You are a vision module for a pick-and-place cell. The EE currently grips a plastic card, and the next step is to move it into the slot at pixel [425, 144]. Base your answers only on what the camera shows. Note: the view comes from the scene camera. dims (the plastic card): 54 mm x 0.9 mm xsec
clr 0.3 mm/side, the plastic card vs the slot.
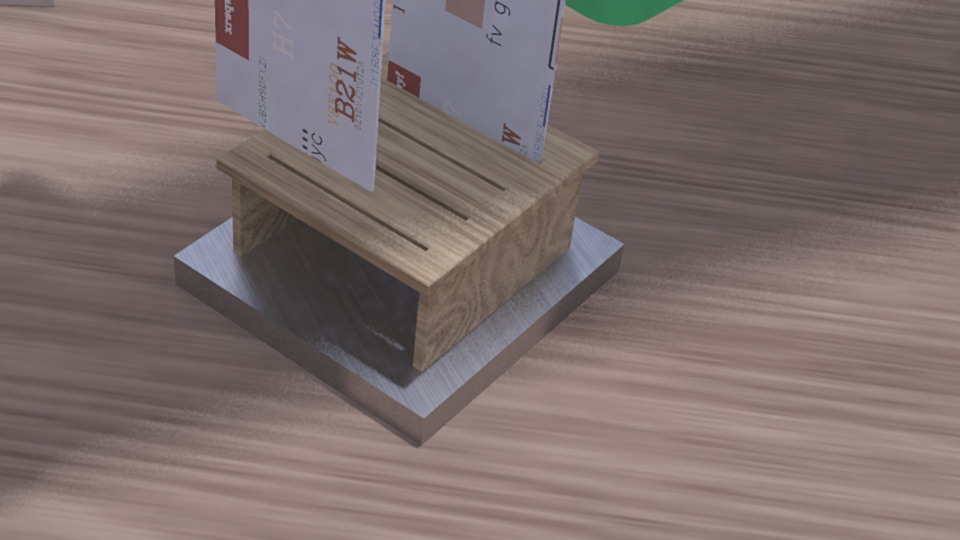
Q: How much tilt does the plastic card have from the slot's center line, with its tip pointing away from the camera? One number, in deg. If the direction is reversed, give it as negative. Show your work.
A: If it were straight, the plastic card would be seen about 52° from end-on
It's seen about 52° from end-on
Its top leans 52 - 52 = 0°
Answer: 0
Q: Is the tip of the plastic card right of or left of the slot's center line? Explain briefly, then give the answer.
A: Tip at [293, 144], slot at [425, 144]
Gap along the axis ≈ 9.8 mm
Pushed straight in, it lands at [293, 174]
Its miss has a component of 130.8 px left
Scale that way ≈ 3.77 px/mm
Offset = 130.8 / 3.77 = 34.7 mm
Answer: Left
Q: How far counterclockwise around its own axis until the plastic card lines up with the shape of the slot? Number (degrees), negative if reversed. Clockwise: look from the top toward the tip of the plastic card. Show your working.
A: Across its tip, its midline runs from [222, 102] to [368, 189]
Matched to the slot, that would run from [221, 103] to [368, 189]
So it's rolled about 0°
Answer: 0
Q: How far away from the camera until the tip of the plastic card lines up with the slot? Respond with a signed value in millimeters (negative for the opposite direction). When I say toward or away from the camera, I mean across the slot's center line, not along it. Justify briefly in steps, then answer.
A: Tip at [293, 144], slot at [425, 144]
Gap along the axis ≈ 9.8 mm
Pushed straight in, it lands at [293, 174]
Its miss has a component of 37.7 px closer to the camera
Scale that way ≈ 2.34 px/mm
Offset = 37.7 / 2.34 = 16.1 mm
Answer: 16.1
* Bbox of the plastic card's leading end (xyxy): [220, 102, 369, 190]
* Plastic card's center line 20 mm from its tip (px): [294, 81]
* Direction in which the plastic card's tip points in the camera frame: [-0.09, 0.74, 0.67]
